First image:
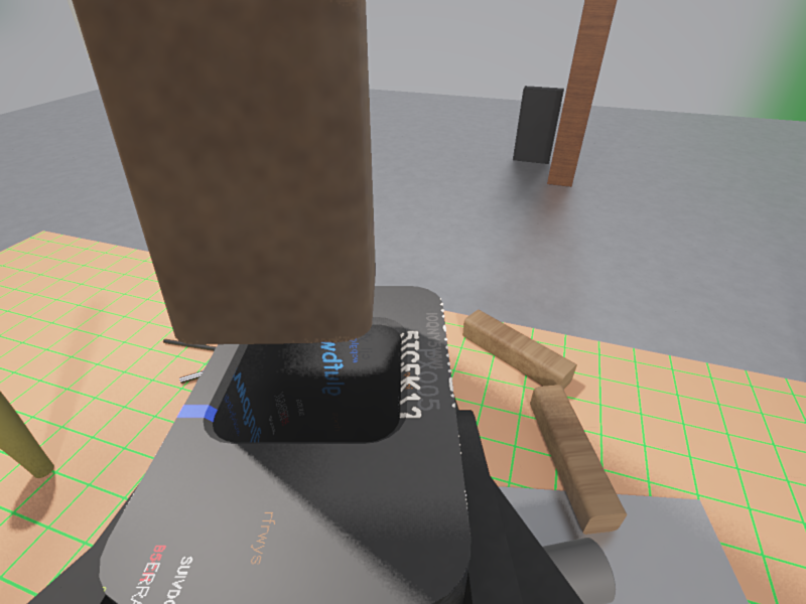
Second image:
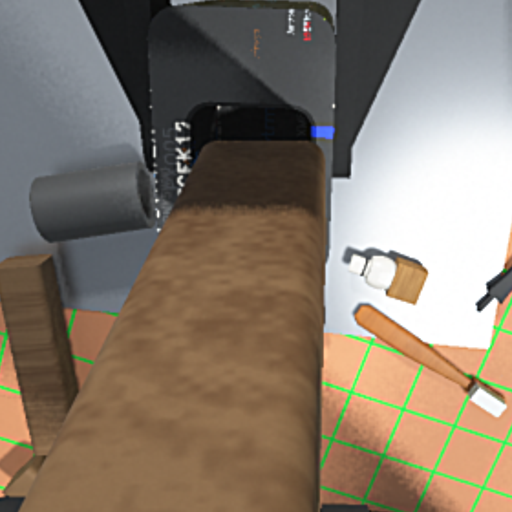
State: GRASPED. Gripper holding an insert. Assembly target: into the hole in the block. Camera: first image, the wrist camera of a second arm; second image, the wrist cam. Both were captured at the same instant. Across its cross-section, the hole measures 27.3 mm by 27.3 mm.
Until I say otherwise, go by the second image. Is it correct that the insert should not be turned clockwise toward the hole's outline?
No

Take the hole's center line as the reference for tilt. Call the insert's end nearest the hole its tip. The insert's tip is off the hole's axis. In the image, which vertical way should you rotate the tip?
Down

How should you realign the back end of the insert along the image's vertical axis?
Tilt it up

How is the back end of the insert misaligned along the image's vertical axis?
Tilted down

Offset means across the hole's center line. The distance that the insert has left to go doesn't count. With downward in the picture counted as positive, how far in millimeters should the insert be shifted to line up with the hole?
-4.4 mm

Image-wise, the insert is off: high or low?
Low

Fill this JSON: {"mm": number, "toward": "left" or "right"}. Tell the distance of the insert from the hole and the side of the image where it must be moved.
{"mm": 3.7, "toward": "left"}

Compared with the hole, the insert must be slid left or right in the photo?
Left
